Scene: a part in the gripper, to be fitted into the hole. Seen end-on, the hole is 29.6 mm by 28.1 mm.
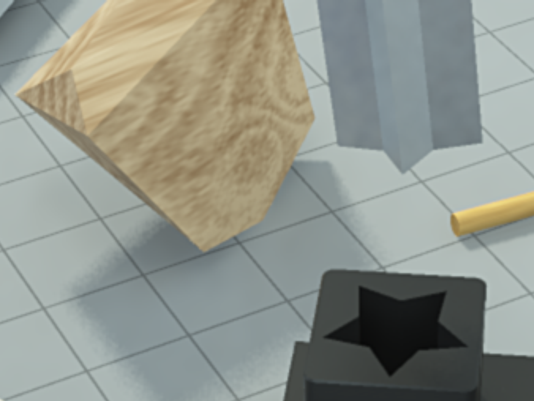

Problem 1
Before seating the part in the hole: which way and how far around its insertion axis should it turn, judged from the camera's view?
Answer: counterclockwise 2°
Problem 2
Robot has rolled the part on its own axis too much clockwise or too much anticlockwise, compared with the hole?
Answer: clockwise
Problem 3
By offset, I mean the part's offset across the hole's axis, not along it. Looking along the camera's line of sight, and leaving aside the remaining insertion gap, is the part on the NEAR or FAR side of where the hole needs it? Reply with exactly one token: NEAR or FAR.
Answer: FAR
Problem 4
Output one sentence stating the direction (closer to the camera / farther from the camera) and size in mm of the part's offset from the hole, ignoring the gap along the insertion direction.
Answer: The part is 23.1 mm farther from the camera.
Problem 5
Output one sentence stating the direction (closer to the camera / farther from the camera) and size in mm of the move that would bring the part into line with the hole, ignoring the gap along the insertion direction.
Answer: Move it 23.1 mm closer to the camera.
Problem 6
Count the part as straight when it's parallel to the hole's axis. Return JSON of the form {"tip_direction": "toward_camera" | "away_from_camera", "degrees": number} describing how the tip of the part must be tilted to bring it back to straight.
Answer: {"tip_direction": "away_from_camera", "degrees": 2}
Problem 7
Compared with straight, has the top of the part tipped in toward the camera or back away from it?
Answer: It has tipped 2 degrees back away from the camera.
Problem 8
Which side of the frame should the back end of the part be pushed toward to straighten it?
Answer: Right
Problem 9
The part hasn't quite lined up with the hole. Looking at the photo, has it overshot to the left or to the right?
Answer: It has overshot to the right.
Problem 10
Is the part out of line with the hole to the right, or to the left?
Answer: right
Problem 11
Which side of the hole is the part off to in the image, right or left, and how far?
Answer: Right, 2.5 mm
